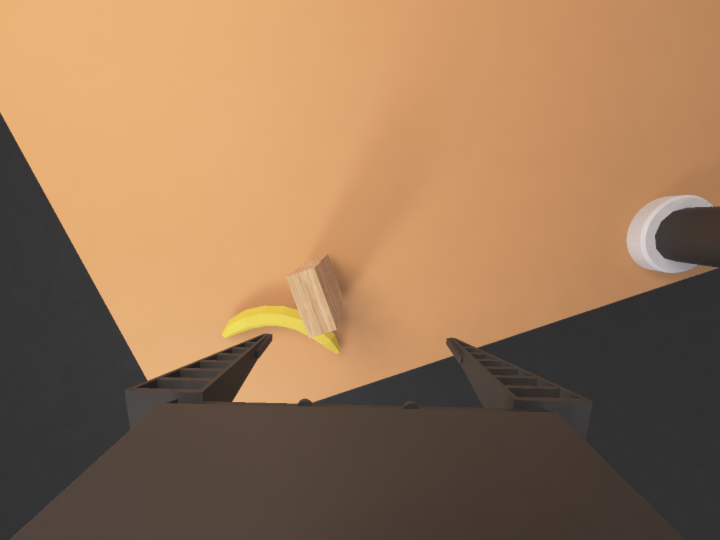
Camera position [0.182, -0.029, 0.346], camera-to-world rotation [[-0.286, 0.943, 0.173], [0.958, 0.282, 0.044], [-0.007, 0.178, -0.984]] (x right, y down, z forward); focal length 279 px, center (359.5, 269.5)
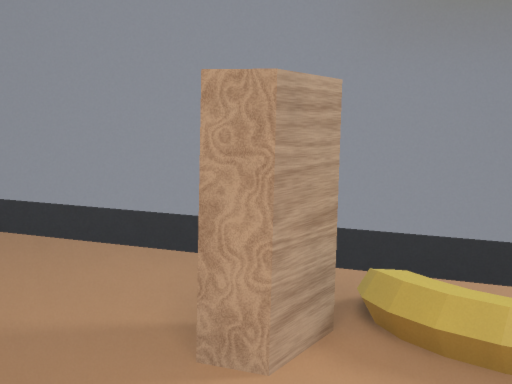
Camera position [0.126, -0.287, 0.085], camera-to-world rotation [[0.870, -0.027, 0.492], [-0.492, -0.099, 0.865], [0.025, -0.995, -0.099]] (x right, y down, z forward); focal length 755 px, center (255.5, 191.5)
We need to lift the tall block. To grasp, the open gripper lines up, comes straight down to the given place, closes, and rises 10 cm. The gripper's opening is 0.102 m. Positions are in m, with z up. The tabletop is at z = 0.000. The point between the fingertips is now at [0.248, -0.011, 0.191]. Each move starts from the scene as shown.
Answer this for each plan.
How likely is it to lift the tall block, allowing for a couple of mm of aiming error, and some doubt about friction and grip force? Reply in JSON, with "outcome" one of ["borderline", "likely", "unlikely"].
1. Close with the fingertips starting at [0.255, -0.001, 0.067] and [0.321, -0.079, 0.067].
{"outcome": "likely"}
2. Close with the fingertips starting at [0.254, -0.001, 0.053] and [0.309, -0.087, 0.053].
{"outcome": "likely"}
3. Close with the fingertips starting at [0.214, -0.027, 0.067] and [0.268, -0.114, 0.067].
{"outcome": "likely"}
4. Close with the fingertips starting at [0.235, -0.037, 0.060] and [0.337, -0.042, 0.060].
{"outcome": "unlikely"}
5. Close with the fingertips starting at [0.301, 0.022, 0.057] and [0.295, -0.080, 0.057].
{"outcome": "unlikely"}
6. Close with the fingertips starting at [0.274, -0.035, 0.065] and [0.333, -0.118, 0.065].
{"outcome": "unlikely"}
